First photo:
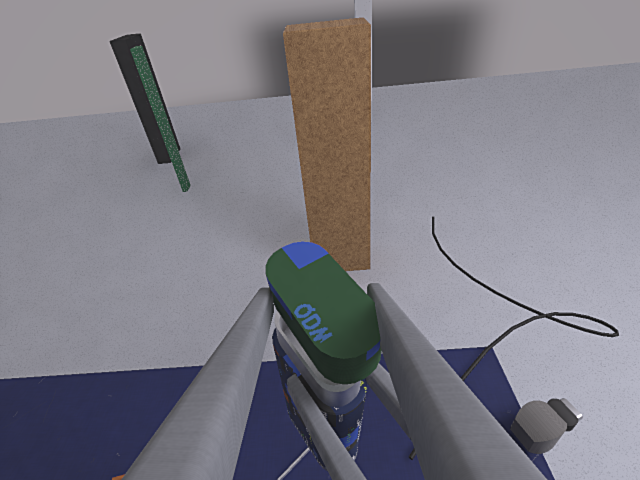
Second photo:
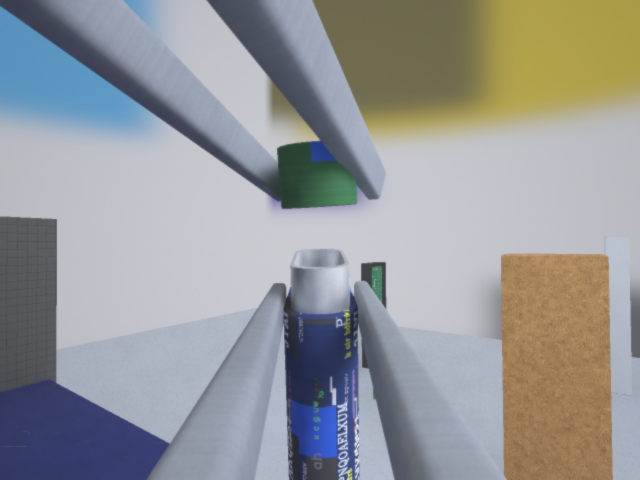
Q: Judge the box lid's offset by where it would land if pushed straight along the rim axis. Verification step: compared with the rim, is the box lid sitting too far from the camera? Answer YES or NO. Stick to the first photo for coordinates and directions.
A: NO

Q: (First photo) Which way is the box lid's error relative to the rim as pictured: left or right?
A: Right

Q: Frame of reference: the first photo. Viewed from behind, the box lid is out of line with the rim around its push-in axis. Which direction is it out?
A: Clockwise

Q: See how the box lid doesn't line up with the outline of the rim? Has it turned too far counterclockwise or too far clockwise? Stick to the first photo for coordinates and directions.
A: clockwise

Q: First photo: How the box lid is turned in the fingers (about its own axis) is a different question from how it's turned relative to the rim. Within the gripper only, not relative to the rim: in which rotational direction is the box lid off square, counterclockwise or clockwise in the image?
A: Counterclockwise

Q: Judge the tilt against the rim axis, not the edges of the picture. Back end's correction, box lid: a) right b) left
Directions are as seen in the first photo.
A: a
